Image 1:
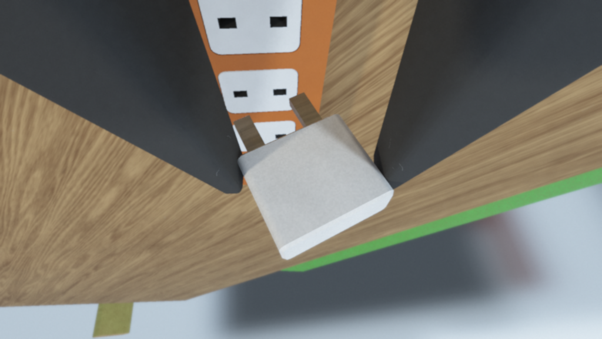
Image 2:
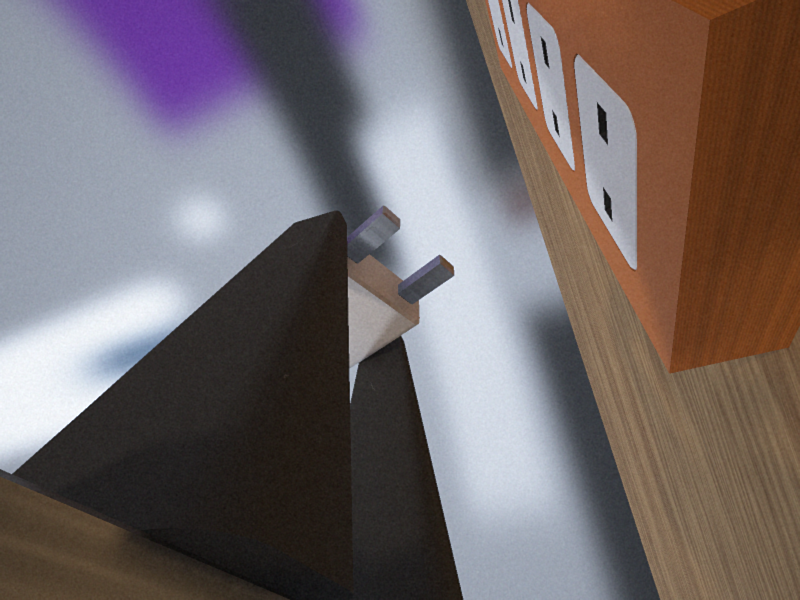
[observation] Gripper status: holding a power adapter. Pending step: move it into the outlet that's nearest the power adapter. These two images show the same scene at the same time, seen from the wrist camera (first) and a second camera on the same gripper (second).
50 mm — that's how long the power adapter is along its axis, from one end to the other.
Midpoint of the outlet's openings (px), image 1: (253, 22)
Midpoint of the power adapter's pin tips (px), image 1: (269, 109)
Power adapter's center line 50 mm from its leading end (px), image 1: (338, 226)
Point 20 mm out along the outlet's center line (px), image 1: (255, 54)
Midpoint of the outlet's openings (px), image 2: (605, 167)
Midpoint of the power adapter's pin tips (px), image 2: (421, 241)
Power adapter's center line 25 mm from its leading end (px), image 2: (360, 289)
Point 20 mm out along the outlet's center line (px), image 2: (517, 199)
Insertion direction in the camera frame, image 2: [0.92, -0.29, -0.28]
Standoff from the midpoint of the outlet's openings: 46.2 mm
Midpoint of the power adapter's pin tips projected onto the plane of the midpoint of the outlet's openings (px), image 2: (602, 176)
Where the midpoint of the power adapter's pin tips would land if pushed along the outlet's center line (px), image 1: (263, 26)
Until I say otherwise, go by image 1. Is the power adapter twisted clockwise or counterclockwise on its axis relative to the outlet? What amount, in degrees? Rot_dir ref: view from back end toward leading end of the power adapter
Counterclockwise, 4.9 deg
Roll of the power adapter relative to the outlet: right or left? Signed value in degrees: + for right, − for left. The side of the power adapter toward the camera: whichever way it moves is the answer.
-4.9
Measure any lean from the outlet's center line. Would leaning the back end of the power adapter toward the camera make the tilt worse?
Yes
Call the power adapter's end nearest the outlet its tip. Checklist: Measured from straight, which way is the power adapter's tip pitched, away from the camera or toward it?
The tip is pitched 1.9° away from the camera.
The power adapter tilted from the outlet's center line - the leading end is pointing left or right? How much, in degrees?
Left, 20.6 deg
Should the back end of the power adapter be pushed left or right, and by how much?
Left, 20.6°
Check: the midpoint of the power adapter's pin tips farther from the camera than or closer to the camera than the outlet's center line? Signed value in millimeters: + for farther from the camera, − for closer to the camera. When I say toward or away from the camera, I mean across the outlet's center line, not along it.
2.2
